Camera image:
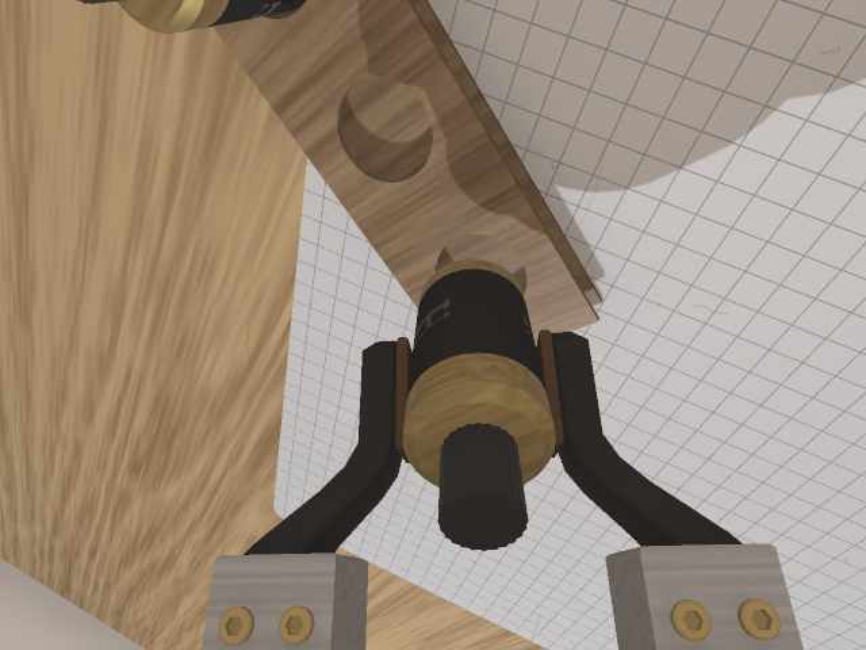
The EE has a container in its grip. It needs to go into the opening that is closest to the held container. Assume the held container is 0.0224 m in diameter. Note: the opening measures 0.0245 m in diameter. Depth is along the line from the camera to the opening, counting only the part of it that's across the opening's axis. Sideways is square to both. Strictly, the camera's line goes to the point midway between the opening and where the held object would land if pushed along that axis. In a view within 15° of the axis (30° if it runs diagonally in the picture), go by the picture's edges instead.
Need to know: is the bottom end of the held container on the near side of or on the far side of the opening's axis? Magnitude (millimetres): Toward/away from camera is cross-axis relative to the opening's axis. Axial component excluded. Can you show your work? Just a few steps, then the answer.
Leading end at [471, 303], opening at [480, 277]
Gap along the axis ≈ 24.5 mm
Pushed straight in, it lands at [498, 252]
Its miss has a component of 30.5 px to the near side
Scale that way ≈ 3.38 px/mm
Offset = 30.5 / 3.38 = 9.0 mm
=> near side, 9.0 mm
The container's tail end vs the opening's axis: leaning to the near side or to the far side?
near side
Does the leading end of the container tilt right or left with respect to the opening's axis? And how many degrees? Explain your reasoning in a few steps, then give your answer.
Leading end at [471, 303]
50 mm back along its center line: [480, 480]
If it were straight, that would be at [375, 484]
The difference has a component of 88.2 px right
At about 7.22 px/mm, that's 88.2 / 7.22 = 12.2 mm
Its tail end leans asin(12.2 / 50) = 14° that way, so its leading end points left
=> left, 14°
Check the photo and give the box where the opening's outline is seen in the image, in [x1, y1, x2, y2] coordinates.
[435, 234, 526, 316]
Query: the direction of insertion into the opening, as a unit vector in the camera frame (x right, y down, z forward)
[0.33, -0.55, 0.77]
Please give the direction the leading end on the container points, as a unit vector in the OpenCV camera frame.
[0.04, -0.51, 0.86]
